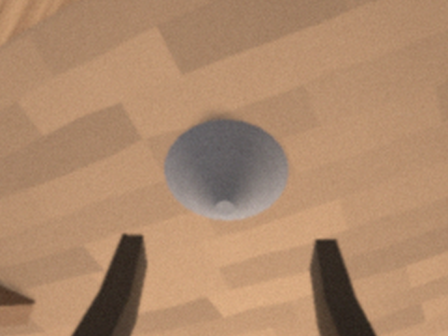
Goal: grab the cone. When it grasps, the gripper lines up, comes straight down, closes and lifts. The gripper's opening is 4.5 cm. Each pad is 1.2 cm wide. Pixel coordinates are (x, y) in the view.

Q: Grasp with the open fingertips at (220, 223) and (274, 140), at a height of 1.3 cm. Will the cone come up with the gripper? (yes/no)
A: no
